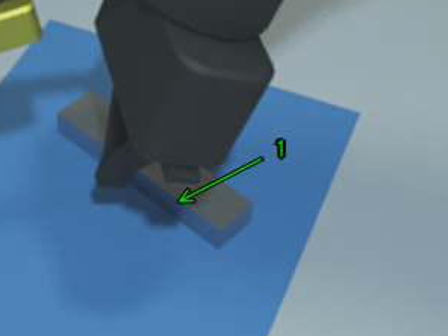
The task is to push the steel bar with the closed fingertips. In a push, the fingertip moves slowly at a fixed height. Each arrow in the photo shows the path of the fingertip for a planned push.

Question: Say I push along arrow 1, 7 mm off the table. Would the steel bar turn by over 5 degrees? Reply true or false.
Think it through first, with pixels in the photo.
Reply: The push goes from [261, 158] to [180, 201].
In the photo, it goes mostly left.
The center of mass is at [151, 165].
The push's line passes below the center of mass.
Pushing left, below the center of mass, turns it clockwise.
Answer: true
